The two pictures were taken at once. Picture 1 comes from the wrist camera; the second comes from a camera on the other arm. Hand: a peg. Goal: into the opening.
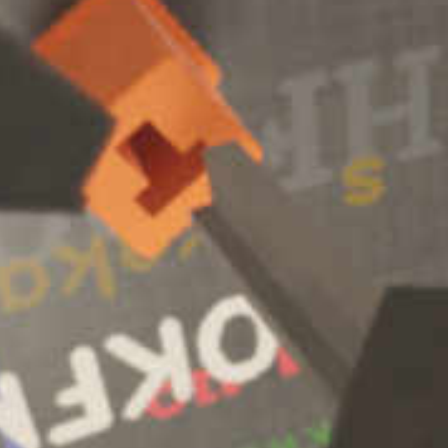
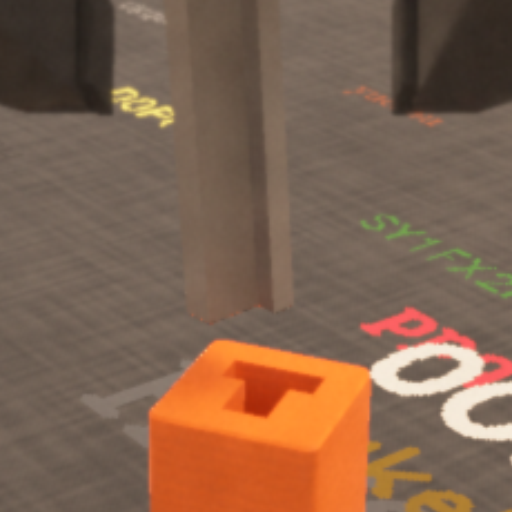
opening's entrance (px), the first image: [159, 161]
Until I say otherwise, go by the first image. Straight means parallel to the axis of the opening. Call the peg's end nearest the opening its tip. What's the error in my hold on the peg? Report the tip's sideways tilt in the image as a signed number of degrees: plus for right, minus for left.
-4°
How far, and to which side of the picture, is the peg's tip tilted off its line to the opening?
4° to the left
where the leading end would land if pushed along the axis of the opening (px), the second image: [232, 371]
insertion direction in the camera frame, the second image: [-0.03, 0.91, 0.42]
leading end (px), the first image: [223, 180]
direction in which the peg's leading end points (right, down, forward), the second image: [0.04, 0.92, 0.39]
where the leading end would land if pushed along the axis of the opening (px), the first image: [203, 149]
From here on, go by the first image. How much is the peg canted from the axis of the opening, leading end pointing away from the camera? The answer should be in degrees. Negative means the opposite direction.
1
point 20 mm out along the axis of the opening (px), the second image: [265, 237]
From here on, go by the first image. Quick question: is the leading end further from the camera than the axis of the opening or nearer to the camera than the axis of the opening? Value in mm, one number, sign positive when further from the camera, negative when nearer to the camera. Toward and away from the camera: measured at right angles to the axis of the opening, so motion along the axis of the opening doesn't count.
2.0
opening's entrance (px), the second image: [262, 390]
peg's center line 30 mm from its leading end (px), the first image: [331, 303]
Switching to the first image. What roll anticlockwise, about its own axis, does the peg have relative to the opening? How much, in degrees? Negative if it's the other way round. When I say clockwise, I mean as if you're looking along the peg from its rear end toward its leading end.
-30
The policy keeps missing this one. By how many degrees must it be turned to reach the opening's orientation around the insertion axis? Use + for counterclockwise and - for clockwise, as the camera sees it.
30°
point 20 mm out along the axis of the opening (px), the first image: [204, 241]
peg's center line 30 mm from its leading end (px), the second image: [217, 67]
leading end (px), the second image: [232, 308]
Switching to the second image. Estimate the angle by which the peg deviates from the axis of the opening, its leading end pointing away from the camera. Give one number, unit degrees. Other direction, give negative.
-2
